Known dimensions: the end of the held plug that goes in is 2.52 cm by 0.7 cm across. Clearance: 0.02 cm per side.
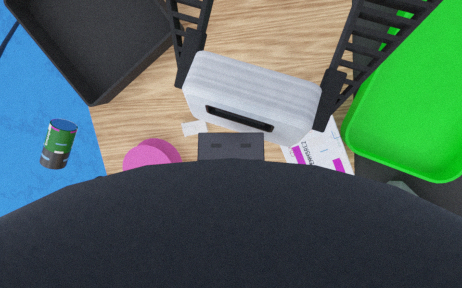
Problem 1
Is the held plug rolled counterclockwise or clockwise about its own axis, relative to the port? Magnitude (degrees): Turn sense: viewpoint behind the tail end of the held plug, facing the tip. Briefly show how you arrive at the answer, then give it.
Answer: Across its tip, its midline runs from (199, 134) to (262, 134)
Matched to the port, that would run from (199, 134) to (262, 134)
So it's rolled about 0°
=> 0°
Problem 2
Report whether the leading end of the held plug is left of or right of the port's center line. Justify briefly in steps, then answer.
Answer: Tip at (231, 134), port at (239, 119)
Gap along the axis ≈ 6.3 mm
Pushed straight in, it lands at (235, 120)
Its miss has a component of 2.6 px left
Scale that way ≈ 2.53 px/mm
Offset = 2.6 / 2.53 = 1.0 mm
=> Left
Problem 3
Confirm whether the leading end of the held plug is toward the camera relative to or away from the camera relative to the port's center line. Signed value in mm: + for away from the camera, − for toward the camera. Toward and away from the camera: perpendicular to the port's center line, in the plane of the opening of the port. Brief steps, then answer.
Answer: Tip at (231, 134), port at (239, 119)
Gap along the axis ≈ 6.3 mm
Pushed straight in, it lands at (235, 120)
Its miss has a component of 2.3 px away from the camera
Scale that way ≈ 0.83 px/mm
Offset = 2.3 / 0.83 = 2.8 mm
=> 2.8
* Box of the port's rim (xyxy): [207, 105, 272, 131]
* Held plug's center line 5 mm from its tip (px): (231, 147)
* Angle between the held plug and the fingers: 64°
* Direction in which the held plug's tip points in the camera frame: [0.00, -0.97, 0.23]
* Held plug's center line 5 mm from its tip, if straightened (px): (226, 146)
